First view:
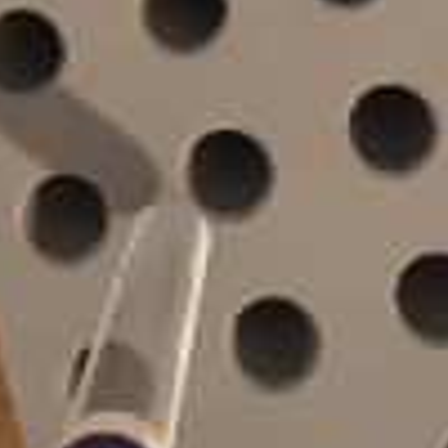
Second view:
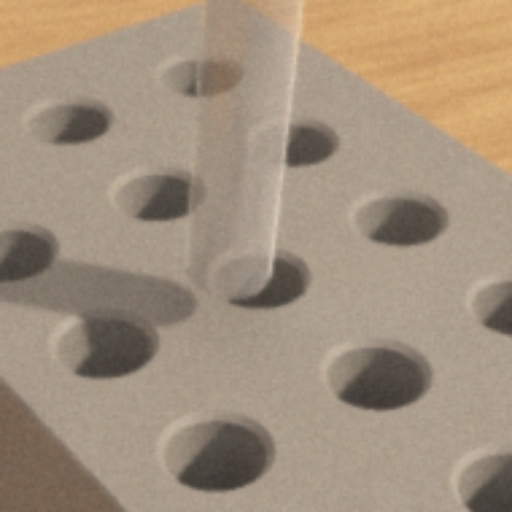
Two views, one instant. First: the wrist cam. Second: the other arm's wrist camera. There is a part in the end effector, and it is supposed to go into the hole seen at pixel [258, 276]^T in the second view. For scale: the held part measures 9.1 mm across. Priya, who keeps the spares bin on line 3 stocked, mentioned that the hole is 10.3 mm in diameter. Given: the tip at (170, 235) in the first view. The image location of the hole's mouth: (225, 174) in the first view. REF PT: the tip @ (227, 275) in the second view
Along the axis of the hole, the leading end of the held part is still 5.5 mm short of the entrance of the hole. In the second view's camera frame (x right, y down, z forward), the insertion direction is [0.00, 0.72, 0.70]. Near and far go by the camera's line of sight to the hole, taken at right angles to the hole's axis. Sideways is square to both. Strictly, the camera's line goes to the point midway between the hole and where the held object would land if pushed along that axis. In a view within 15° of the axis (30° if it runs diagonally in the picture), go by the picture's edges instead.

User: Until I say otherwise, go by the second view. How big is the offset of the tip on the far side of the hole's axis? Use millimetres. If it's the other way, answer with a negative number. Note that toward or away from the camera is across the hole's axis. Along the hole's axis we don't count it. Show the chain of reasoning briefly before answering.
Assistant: The second view: tip at (227, 275), hole at (258, 276)
The first view: tip at (170, 235), hole at (225, 174)
Let g be the gap along the axis, d the offset away from the second view's camera, and s the offset to the right in the second view
s ≈ -3.4 mm
In the second view it looks 0.1 mm out along the axis: 0.81 g + 0.59 d + 0.01 s = 0.1
In the first view it looks 8.5 mm out along the axis: 0.29 g - 0.96 d = 8.5
Solving: g = 5.4 mm, d = -7.2 mm
Answer: -7.2

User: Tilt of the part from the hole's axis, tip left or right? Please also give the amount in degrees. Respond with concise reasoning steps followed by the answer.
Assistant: Tip at (227, 275)
20 mm back along its center line: (242, 109)
If it were straight, that would be at (229, 106)
The difference has a component of 13.4 px right
At about 10.39 px/mm, that's 13.4 / 10.39 = 1.3 mm
Its rear end leans asin(1.3 / 20) = 4° that way, so its tip points left
Answer: left, 4°

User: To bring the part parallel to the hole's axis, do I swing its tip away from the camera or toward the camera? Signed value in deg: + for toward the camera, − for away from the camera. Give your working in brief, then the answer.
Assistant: If it were straight, the part would be seen about 54° from end-on
It's seen about 52° from end-on
Its rear end leans 54 - 52 = 2° toward the camera, so its tip points away from the camera
Answer: 2

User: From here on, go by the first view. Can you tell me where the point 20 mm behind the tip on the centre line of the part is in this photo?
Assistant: (151, 309)

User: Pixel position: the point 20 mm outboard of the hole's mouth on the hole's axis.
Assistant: (204, 228)

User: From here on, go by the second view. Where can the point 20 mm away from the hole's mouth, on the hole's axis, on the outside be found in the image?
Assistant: (263, 117)

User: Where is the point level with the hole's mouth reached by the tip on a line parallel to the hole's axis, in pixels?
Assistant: (227, 316)

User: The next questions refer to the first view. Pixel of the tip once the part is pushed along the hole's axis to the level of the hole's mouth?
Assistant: (177, 220)
